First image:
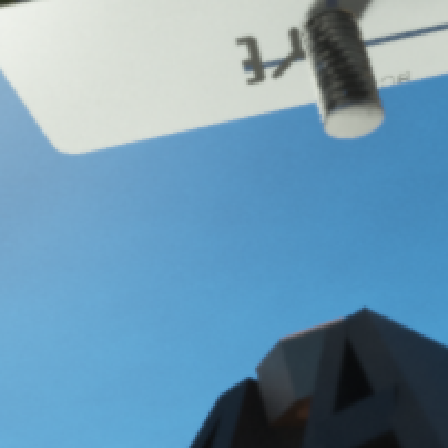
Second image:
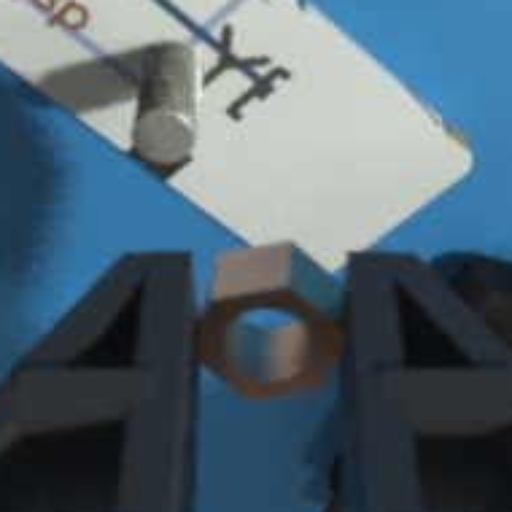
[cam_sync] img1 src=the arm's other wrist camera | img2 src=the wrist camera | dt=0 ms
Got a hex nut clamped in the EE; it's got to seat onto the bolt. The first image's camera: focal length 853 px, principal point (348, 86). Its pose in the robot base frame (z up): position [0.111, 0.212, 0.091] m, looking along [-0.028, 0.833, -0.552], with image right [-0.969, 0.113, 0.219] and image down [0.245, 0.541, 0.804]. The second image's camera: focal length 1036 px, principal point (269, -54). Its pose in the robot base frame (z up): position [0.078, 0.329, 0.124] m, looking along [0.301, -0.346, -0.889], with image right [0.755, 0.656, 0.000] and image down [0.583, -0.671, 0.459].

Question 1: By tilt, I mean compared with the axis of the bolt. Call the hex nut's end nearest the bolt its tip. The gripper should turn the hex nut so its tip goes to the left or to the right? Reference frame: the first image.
So the tip goes to the right.
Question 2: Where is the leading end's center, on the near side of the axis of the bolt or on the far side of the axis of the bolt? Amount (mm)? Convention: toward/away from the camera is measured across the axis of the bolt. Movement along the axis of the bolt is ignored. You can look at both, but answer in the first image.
Far side, 6 mm
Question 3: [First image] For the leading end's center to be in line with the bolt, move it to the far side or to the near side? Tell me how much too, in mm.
Near side, 6 mm
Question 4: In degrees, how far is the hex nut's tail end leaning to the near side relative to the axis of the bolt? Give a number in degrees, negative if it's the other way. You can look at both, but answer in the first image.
-1
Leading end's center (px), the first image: (316, 343)
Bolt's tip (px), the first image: (354, 122)
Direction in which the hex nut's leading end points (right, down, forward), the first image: [-0.31, -0.79, 0.53]
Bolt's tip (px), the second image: (163, 138)
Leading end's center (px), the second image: (272, 294)
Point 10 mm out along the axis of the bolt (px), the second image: (152, 215)
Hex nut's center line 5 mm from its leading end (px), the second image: (267, 344)
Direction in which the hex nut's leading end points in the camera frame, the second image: [0.06, -0.39, 0.92]
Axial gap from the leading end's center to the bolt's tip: 17 mm
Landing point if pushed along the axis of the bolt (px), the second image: (271, 148)
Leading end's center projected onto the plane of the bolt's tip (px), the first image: (281, 170)
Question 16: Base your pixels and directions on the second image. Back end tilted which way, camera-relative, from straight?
Toward the camera.
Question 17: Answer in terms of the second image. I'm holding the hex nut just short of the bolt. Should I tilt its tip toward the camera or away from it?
Toward the camera.
